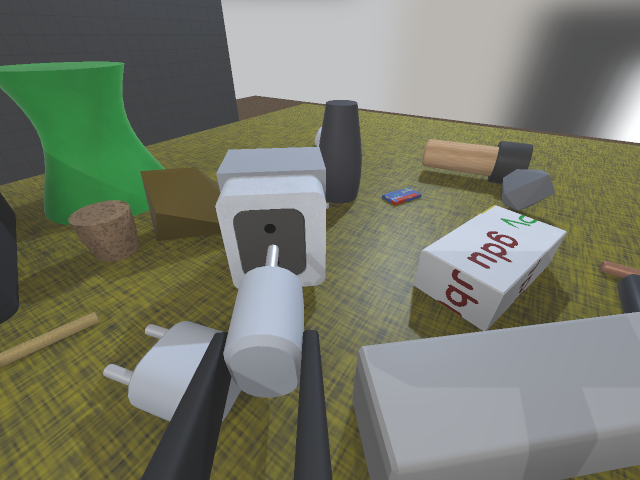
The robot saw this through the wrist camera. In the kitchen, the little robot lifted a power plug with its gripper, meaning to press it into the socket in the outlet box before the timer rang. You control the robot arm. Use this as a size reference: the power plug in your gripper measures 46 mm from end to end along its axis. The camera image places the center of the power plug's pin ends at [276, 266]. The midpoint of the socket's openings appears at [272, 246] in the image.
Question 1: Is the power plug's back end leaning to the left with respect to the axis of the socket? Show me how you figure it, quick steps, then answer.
Leading end at [276, 266]
30 mm back along its center line: [270, 327]
If it were straight, that would be at [274, 324]
The difference has a component of 3.7 px to the left
At about 3.05 px/mm, that's 3.7 / 3.05 = 1.2 mm
Its back end leans asin(1.2 / 30) = 2° that way, so its leading end points to the right
Answer: yes
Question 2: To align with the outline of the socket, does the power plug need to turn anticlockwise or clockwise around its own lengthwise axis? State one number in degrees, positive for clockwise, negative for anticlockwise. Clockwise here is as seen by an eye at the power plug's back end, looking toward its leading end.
+2
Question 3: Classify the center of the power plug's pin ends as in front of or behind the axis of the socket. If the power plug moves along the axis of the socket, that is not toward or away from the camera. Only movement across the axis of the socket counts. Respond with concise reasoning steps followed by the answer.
Leading end at [276, 266], socket at [272, 246]
Gap along the axis ≈ 15.1 mm
Pushed straight in, it lands at [277, 244]
Its miss has a component of 1.8 px toward the viewer
Scale that way ≈ 1.78 px/mm
Offset = 1.8 / 1.78 = 1.0 mm
Answer: in front
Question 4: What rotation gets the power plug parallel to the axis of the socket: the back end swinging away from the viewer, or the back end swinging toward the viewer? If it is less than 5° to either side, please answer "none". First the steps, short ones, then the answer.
Leading end at [276, 266]
30 mm back along its center line: [270, 327]
If it were straight, that would be at [274, 324]
The difference has a component of 2.7 px away from the viewer
At about 1.99 px/mm, that's 2.7 / 1.99 = 1.4 mm
Its back end leans asin(1.4 / 30) = 3° that way, so its leading end points toward the viewer
Answer: none
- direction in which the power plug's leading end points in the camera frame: [-0.05, -0.60, 0.80]
